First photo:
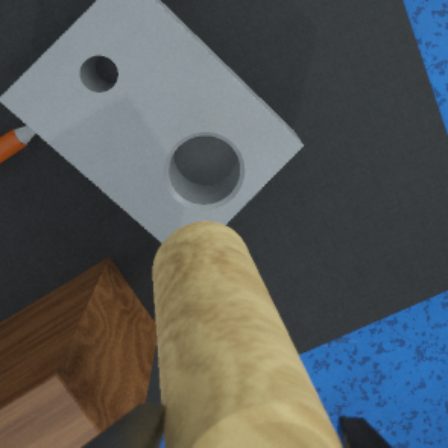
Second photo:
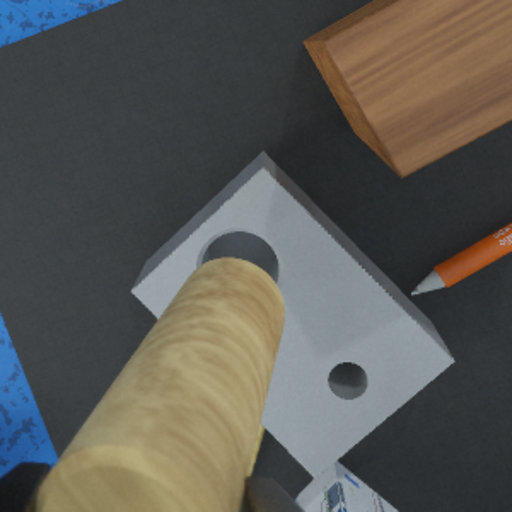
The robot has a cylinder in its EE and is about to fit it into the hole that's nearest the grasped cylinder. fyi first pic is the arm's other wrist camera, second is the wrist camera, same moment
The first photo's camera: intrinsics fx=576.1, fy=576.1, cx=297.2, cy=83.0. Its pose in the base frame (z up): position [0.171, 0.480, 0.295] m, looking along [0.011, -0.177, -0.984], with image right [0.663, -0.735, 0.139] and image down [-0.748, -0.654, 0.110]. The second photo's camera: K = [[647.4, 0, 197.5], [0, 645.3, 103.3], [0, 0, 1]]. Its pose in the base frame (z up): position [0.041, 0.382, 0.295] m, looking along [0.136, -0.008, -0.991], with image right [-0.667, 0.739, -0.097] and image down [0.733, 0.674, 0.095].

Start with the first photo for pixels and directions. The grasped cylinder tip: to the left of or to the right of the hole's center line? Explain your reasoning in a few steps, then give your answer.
Leading end at (201, 265), hole at (204, 171)
Gap along the axis ≈ 69.1 mm
Pushed straight in, it lands at (205, 201)
Its miss has a component of 2.3 px to the right
Scale that way ≈ 2.23 px/mm
Offset = 2.3 / 2.23 = 1.0 mm
Answer: right

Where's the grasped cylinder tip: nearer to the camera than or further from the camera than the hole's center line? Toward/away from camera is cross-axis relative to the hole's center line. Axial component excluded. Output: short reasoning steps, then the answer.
The first photo: leading end at (201, 265), hole at (204, 171)
The second photo: leading end at (232, 307), hole at (239, 271)
Let g be the gap along the axis, d the offset away from the first photo's camera, and s the offset to the right in the first photo
s ≈ 1.0 mm
In the first photo it looks 31.1 mm out along the axis: 0.26 g + 0.97 d - 0.01 s = 31.1
In the second photo it looks 10.8 mm out along the axis: 0.34 g - 0.94 d = 10.8
Solving: g = 69.2 mm, d = 13.5 mm
Answer: further

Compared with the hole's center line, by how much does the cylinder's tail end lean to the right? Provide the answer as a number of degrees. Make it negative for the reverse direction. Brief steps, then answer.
Leading end at (201, 265)
50 mm back along its center line: (223, 347)
If it were straight, that would be at (196, 348)
The difference has a component of 27.0 px to the right
At about 4.0 px/mm, that's 27.0 / 4.0 = 6.8 mm
Its tail end leans asin(6.8 / 50) = 8° that way, so its leading end points to the left
Answer: +8
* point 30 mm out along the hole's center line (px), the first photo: (203, 191)
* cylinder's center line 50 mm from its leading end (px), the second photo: (193, 393)
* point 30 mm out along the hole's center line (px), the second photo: (237, 300)
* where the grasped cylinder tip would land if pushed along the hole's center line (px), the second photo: (240, 238)

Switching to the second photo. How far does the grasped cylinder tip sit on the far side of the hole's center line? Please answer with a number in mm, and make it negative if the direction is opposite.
-13.8

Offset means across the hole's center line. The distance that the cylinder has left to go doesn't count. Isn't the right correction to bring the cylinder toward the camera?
No
